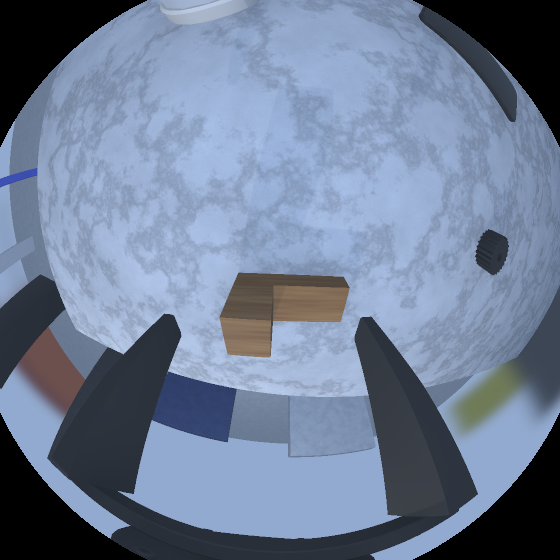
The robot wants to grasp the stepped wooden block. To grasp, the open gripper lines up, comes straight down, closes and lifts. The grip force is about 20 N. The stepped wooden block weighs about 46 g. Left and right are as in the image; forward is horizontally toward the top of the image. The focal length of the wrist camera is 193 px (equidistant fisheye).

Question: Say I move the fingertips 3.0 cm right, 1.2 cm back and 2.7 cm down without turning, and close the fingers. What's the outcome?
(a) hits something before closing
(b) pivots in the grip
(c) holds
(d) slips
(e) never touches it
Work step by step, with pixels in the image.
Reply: Open fingertips: [238, 313] and [379, 311]
Their height above the table: 3.1 cm
Way in: a finger hits the stepped wooden block at [226, 343].
Answer: a

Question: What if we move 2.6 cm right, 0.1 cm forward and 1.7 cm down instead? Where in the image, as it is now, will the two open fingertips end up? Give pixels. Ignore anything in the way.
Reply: [225, 307] and [385, 306]

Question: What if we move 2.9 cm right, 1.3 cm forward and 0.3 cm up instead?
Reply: [218, 312] and [411, 309]

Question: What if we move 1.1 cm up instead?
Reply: [169, 337] and [363, 342]
